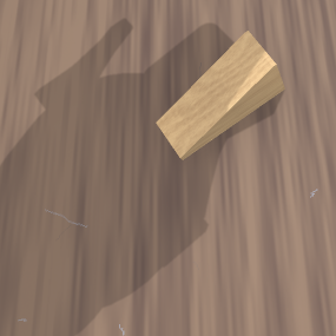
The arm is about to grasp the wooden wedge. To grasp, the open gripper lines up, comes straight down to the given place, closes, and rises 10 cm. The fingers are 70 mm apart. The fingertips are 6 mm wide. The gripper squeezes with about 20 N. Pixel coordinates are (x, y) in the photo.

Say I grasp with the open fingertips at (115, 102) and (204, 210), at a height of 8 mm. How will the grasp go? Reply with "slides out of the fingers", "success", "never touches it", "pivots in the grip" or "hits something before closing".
never touches it
